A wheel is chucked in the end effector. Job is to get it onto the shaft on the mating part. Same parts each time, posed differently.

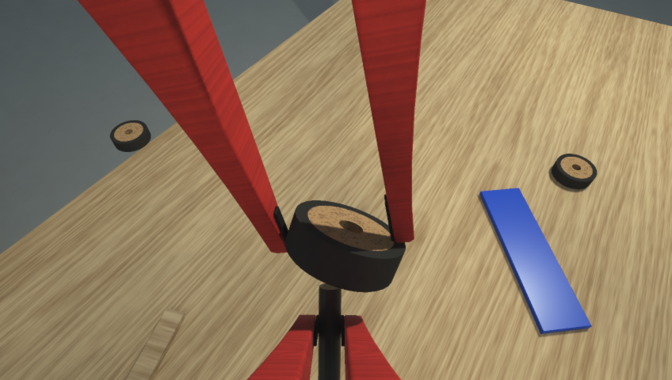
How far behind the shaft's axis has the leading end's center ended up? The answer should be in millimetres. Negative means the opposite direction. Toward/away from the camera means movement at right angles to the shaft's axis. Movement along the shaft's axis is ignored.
-2.4

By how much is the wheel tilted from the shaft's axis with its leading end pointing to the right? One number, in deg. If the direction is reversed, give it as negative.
-18

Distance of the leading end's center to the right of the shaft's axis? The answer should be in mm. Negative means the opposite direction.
3.0
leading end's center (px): (338,258)
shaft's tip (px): (330,286)
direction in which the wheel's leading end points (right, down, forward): [-0.32, 0.90, 0.29]
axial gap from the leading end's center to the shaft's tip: 10.5 mm

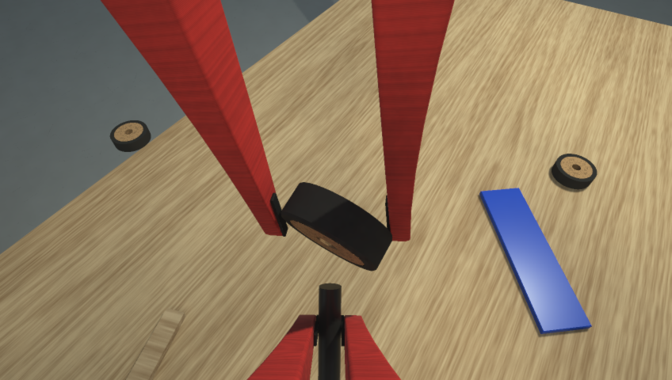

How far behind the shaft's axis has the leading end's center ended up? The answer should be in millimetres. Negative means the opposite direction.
0.3

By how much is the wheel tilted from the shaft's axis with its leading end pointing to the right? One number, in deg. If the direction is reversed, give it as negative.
-30

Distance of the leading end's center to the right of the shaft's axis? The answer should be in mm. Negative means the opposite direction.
-1.4
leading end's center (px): (326,243)
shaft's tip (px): (330,286)
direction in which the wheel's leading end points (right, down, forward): [-0.50, 0.83, -0.25]
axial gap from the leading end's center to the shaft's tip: 15.3 mm

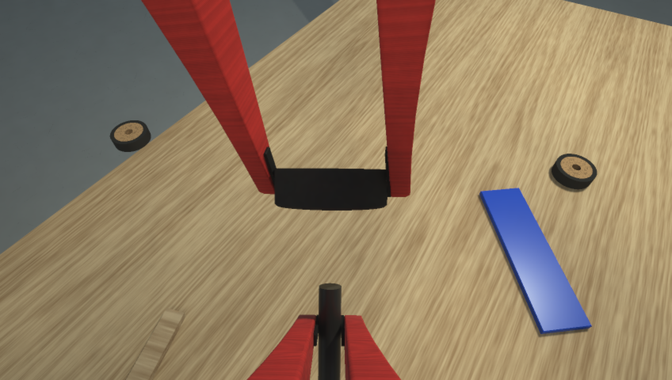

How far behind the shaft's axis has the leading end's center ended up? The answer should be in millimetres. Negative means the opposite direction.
0.0

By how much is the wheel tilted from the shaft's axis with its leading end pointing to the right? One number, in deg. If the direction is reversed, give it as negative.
0

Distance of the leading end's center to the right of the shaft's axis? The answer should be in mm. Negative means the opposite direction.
0.0
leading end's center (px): (330,205)
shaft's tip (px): (330,286)
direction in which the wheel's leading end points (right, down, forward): [-0.01, 1.00, 0.04]
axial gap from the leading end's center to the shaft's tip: 28.8 mm

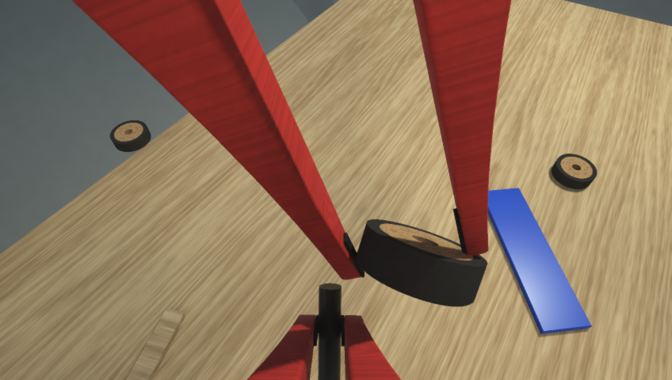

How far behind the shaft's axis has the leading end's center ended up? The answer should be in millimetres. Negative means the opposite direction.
-9.6

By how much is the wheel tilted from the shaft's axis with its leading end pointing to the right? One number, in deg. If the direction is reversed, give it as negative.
-16

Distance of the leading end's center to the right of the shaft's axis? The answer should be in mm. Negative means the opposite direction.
27.9
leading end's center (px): (412,277)
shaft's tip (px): (330,286)
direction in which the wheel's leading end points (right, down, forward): [-0.29, 0.95, 0.12]
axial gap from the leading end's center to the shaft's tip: 6.6 mm

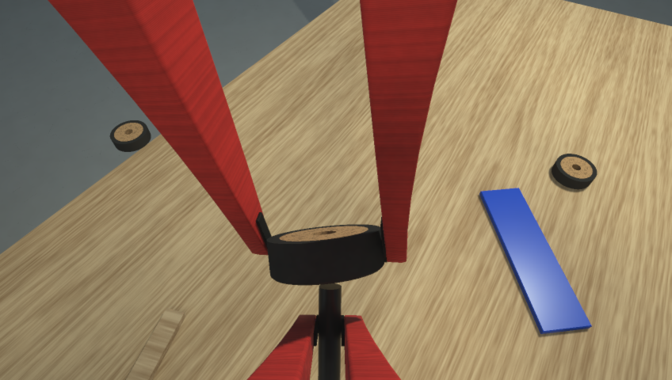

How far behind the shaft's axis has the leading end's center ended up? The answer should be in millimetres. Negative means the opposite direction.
-3.1

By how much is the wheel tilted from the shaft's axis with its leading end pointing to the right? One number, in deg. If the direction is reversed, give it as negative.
6

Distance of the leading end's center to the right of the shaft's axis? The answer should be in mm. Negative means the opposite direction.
-0.9
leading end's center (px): (327,269)
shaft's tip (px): (330,286)
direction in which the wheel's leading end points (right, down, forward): [0.10, 0.99, 0.03]
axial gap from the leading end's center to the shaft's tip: 6.7 mm

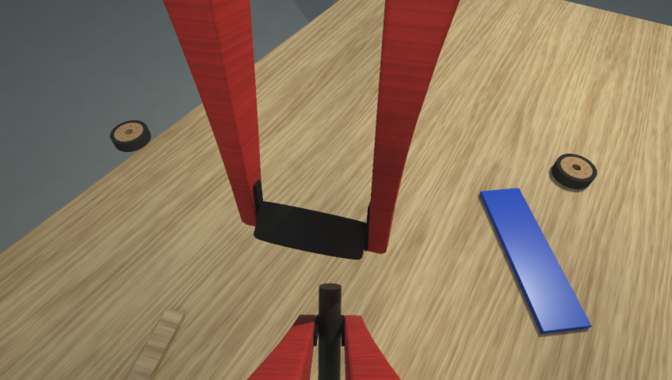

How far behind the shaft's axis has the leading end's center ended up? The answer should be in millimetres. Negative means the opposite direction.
1.4

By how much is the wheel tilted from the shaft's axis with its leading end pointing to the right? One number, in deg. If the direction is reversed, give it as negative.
-12

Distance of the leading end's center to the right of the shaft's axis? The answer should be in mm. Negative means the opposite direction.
-8.1
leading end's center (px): (307,248)
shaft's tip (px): (330,286)
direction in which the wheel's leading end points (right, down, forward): [-0.21, 0.97, -0.10]
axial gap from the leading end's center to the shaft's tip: 13.4 mm

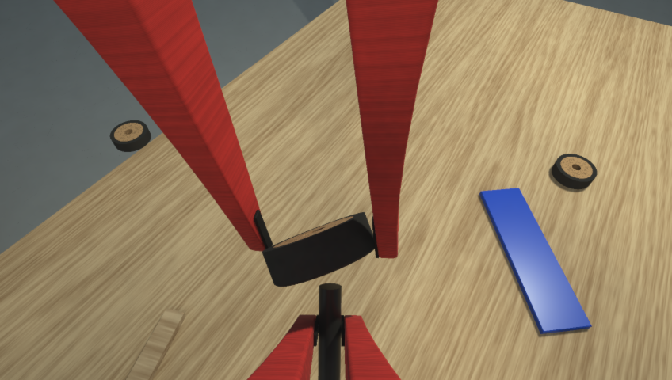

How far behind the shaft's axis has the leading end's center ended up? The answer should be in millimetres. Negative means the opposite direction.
2.7

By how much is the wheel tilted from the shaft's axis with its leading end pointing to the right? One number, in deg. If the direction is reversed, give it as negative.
21

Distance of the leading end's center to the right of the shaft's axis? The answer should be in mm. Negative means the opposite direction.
-1.4
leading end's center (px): (326,264)
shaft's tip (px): (330,286)
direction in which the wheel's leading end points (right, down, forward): [0.35, 0.93, -0.02]
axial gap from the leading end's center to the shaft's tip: 7.1 mm
